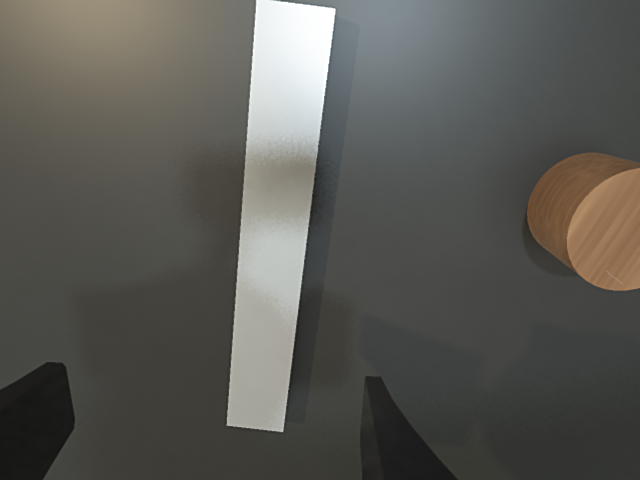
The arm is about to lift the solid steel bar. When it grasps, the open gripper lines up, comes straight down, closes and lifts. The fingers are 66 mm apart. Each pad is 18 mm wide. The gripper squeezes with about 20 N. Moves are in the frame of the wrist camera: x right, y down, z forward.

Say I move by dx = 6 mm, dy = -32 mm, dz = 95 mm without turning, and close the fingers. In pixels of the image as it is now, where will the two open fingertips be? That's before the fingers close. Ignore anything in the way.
[203, 246] and [354, 252]

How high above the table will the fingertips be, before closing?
19 mm

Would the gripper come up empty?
Yes
